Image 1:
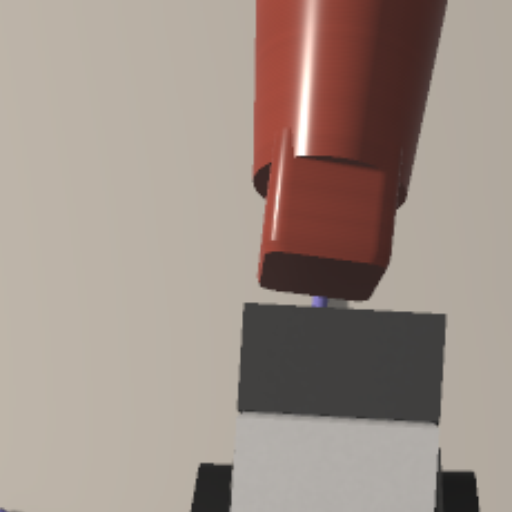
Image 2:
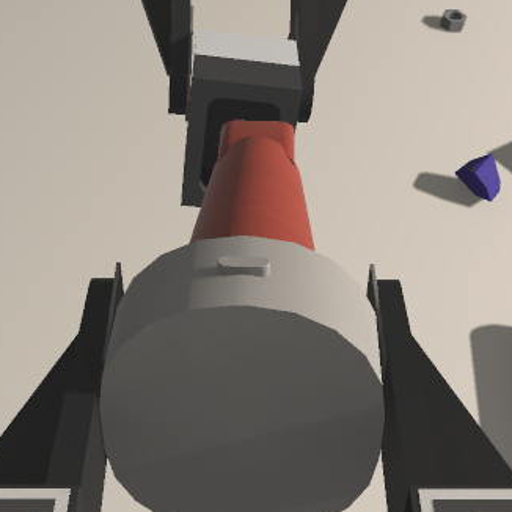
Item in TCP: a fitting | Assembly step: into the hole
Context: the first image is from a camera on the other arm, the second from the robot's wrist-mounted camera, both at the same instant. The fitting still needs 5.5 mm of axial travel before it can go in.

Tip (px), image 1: (319, 278)
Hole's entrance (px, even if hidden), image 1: (348, 329)
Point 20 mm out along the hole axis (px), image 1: (359, 148)
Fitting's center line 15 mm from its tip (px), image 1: (334, 144)
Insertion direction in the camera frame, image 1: [-0.06, 1.00, 0.00]
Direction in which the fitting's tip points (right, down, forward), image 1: [-0.11, 0.99, -0.04]
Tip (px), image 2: (257, 167)
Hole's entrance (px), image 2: (239, 150)
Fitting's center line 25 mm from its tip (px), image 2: (253, 244)
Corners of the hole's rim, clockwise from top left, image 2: (208, 96), (282, 104), (267, 200), (198, 193)
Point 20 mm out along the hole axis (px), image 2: (239, 204)
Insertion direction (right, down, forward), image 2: [-0.02, -0.63, 0.78]
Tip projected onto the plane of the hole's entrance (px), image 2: (257, 153)
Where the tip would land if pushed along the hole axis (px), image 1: (316, 327)
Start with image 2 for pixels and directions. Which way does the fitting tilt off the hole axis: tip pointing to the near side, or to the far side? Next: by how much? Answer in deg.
1.7° to the near side
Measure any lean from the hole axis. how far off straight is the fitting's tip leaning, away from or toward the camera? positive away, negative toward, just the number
-1.7°
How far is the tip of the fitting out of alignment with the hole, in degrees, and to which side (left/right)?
3.0 degrees, right
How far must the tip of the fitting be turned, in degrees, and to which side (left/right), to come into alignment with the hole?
3.0 degrees, left
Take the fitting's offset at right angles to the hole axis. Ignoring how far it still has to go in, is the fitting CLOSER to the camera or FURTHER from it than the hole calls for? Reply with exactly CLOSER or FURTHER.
FURTHER
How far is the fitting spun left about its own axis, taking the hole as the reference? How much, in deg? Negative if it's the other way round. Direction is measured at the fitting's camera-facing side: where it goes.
6.9
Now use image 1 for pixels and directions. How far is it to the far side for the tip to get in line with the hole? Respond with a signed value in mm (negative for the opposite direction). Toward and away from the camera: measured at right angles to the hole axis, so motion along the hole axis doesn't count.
-0.4
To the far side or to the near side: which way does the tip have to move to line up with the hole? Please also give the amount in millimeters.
0.4 mm to the near side
